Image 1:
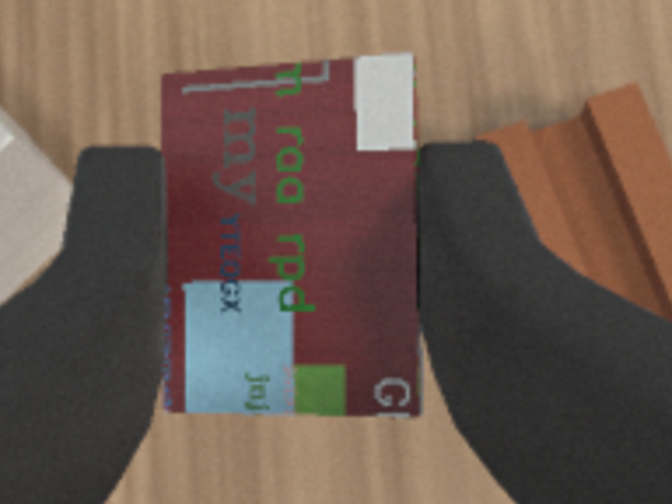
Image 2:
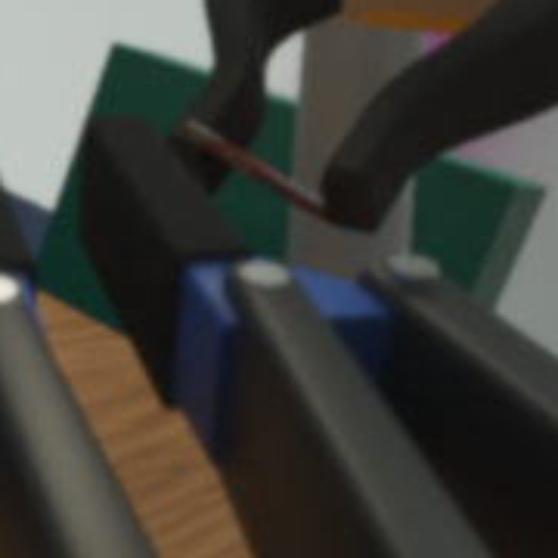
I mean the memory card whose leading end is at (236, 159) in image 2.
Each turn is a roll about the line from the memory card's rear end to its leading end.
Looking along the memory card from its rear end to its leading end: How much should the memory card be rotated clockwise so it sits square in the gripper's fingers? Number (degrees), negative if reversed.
20
